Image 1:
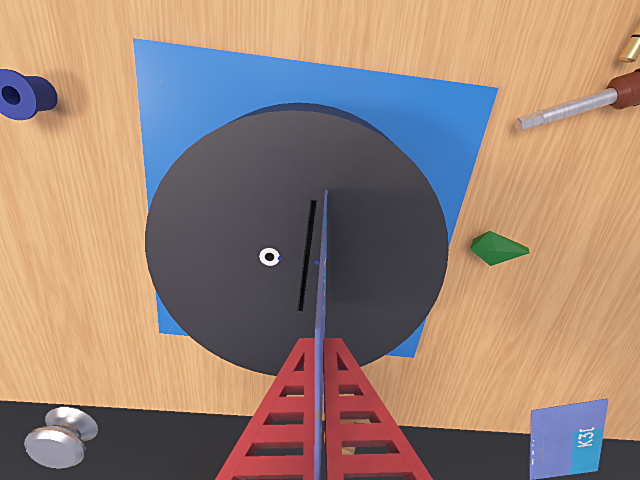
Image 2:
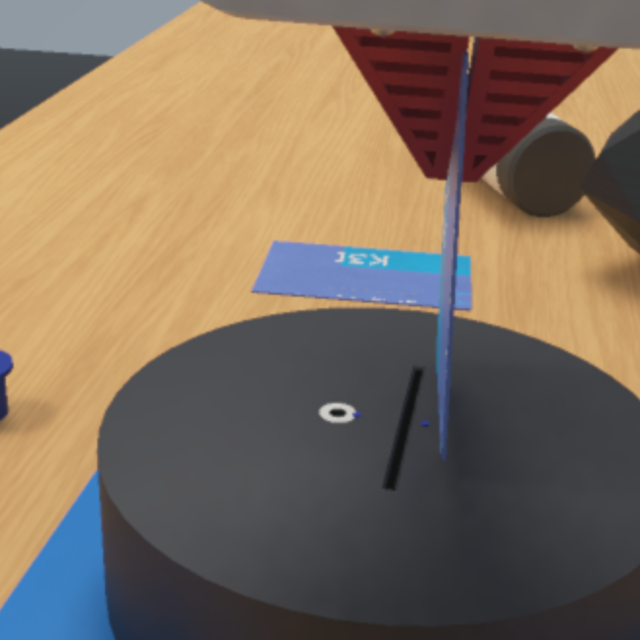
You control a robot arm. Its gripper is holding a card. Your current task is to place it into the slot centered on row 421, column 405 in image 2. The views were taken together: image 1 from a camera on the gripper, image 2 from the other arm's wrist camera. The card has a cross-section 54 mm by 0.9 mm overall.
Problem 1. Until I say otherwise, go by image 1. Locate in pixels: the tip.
(325, 252)

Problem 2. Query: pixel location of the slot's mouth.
(306, 260)

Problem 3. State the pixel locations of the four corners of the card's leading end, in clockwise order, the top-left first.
(324, 193), (327, 193), (325, 304), (323, 304)

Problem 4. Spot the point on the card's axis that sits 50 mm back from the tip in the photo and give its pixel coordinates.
(322, 327)

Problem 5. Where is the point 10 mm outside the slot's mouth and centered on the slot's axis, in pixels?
(305, 273)

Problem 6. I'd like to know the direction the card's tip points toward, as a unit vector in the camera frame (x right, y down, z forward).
[0.04, -0.37, 0.93]

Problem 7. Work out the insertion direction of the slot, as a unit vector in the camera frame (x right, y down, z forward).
[0.00, -0.41, 0.91]

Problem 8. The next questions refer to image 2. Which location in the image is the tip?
(440, 402)

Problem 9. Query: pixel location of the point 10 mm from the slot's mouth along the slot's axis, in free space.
(408, 384)

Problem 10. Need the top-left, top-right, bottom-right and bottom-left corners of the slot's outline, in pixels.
(415, 367), (423, 368), (394, 487), (385, 486)

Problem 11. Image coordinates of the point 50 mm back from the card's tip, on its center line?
(451, 199)

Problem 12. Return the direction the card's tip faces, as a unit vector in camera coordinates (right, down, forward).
[-0.01, 0.92, 0.38]

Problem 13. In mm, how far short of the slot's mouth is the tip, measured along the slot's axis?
2.5 mm

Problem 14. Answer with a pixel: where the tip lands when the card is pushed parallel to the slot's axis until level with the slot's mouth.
(439, 411)

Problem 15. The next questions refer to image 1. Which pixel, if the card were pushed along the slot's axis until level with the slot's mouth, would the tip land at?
(325, 249)

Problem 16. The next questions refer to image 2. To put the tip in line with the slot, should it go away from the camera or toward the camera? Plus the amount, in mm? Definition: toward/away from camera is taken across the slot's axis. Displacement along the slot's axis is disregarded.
toward, 6.0 mm

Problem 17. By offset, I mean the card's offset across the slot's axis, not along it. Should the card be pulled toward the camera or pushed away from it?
pulled

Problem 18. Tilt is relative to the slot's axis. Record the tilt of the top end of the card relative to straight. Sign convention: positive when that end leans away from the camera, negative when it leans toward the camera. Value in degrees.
3°

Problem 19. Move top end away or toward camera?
toward

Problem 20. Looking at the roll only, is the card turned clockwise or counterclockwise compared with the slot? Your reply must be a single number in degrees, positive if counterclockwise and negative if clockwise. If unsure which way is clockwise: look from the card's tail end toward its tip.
7

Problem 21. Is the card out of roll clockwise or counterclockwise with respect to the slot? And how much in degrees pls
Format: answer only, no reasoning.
counterclockwise, 7°

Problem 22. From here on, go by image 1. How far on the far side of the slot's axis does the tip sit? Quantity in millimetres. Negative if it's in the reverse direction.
-5.8

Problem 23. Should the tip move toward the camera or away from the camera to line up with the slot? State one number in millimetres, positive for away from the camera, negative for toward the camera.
5.8
